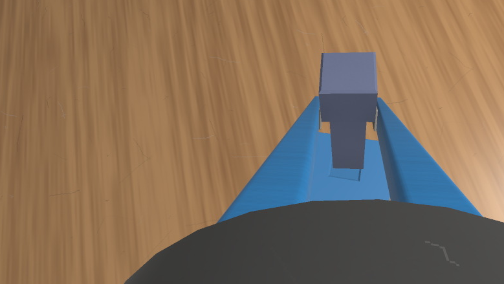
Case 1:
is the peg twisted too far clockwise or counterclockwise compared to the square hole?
counterclockwise

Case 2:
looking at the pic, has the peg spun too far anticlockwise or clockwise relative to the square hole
anticlockwise

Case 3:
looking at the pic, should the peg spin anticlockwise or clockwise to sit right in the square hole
clockwise

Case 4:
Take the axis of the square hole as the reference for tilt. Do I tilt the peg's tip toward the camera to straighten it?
No.

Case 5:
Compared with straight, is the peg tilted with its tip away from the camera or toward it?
It's tilted with its tip toward the camera.

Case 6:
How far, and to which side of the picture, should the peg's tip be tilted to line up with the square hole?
3° to the left

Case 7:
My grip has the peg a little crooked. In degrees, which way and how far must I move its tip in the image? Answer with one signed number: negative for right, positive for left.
3°
